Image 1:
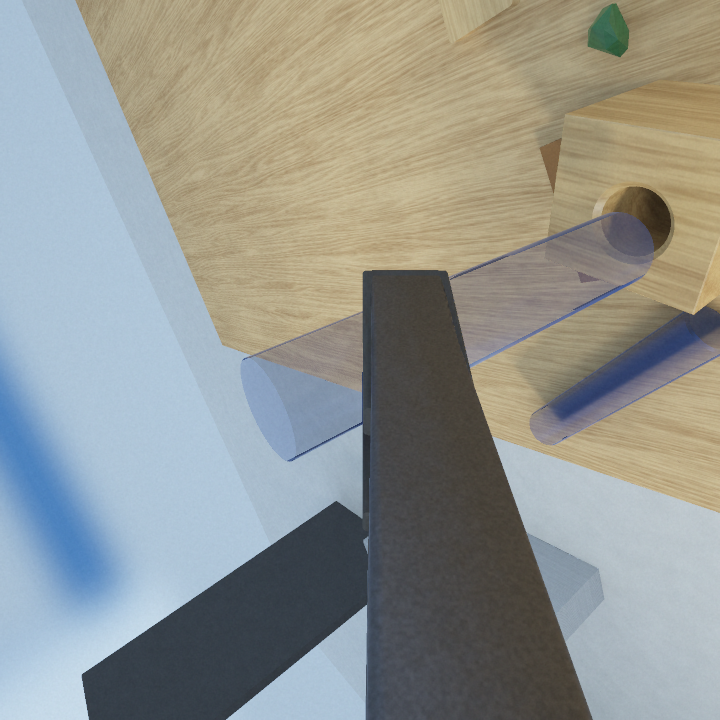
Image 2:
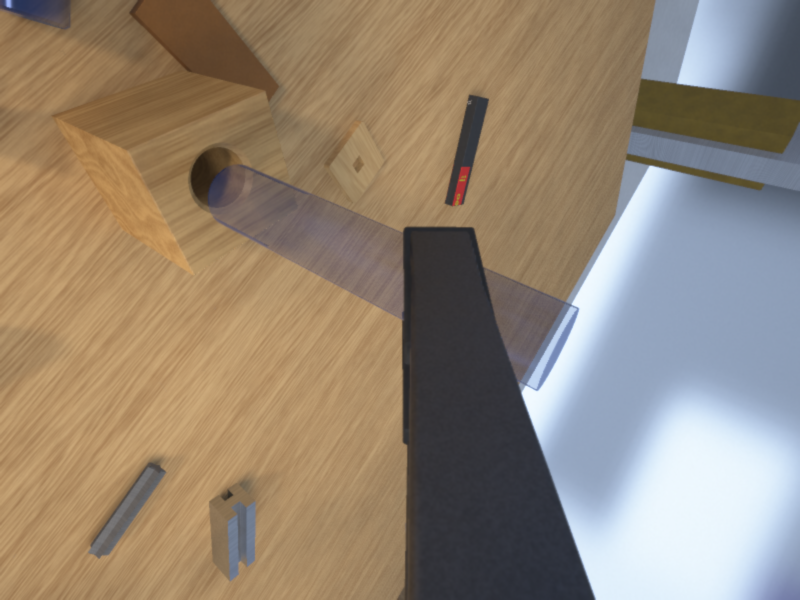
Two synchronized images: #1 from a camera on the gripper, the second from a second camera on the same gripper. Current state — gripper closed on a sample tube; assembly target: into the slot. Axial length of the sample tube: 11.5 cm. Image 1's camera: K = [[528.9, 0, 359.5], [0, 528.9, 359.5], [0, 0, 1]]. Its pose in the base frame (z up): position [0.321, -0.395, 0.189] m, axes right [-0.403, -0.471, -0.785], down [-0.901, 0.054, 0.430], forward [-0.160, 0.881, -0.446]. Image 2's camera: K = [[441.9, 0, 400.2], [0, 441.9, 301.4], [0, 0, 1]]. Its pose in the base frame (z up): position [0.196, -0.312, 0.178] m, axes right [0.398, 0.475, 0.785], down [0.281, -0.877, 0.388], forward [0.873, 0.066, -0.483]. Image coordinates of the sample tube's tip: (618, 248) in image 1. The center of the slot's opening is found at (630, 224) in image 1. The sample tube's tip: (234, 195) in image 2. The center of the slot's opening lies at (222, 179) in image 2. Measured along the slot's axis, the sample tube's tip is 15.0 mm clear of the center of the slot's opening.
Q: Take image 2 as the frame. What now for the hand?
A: Tilt the sample tube's rear end 4° nearer to the camera, pivoting on its tip. Shift the sample tube 3.3 mm toward the top of the picture and 4.3 mm further from the camera. Then slide it straight in.
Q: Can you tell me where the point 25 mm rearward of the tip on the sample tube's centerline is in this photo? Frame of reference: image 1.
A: (564, 273)
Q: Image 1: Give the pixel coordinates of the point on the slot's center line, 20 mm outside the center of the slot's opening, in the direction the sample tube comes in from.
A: (592, 245)
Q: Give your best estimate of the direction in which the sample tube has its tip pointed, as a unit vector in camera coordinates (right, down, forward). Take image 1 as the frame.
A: [0.81, -0.36, 0.46]
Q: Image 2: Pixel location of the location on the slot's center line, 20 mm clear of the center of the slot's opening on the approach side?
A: (256, 194)
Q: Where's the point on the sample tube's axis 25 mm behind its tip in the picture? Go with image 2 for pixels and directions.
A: (285, 219)
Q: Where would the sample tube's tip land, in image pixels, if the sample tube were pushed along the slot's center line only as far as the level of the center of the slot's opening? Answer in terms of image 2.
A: (209, 183)
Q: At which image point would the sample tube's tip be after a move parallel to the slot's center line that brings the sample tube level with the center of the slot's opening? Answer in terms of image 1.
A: (646, 232)
